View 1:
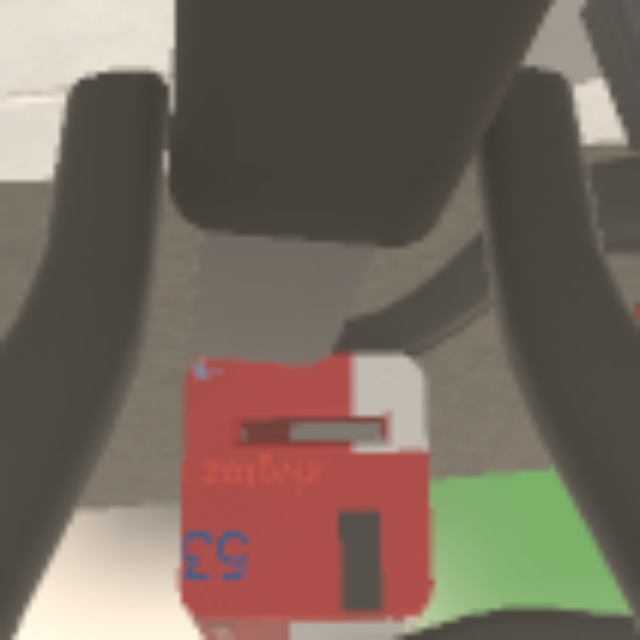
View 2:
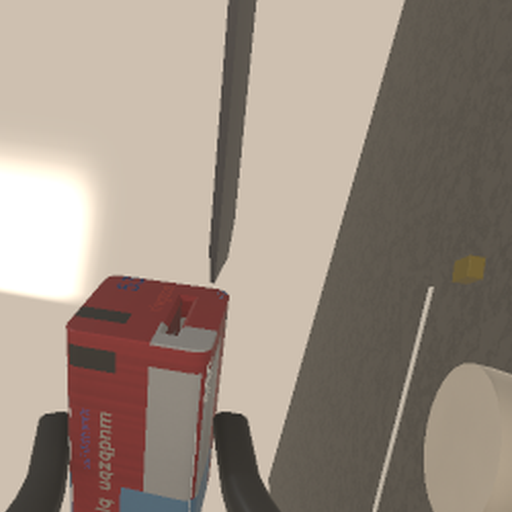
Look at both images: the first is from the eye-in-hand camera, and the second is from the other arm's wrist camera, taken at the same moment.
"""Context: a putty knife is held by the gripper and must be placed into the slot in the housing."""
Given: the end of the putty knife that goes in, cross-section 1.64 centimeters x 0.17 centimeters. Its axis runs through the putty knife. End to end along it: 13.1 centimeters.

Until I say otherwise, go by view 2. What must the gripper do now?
Tilt the putty knife's rear end 4° away from the camera, pivoting on its tip. Roll it 4° counterclockwise, as seen from its rear end. Shift the putty knife 7.3 mm left and 5.7 mm toward the camera. Then guide it straight in.

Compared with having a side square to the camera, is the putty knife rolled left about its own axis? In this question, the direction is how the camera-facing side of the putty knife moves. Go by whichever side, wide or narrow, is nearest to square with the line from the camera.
Yes

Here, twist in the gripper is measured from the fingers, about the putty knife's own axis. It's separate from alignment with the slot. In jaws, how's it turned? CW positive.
+4°

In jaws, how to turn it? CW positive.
-4°
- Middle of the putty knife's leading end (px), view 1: (256, 358)
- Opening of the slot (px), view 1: (312, 427)
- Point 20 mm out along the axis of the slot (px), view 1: (313, 394)
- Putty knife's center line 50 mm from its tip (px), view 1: (286, 244)
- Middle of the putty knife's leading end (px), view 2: (219, 269)
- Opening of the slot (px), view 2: (180, 313)
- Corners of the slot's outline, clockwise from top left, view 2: (182, 296), (193, 297), (177, 333), (164, 331)
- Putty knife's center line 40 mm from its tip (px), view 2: (237, 62)
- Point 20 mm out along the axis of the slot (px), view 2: (186, 220)
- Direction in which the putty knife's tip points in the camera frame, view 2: [-0.01, 0.86, 0.50]
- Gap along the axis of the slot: 8.2 mm
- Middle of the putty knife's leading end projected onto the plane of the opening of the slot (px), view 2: (215, 305)
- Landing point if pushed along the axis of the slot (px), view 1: (257, 372)

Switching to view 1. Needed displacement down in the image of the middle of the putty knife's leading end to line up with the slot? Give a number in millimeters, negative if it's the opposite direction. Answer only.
6.4

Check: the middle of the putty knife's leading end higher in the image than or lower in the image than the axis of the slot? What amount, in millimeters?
Higher, 6.4 mm
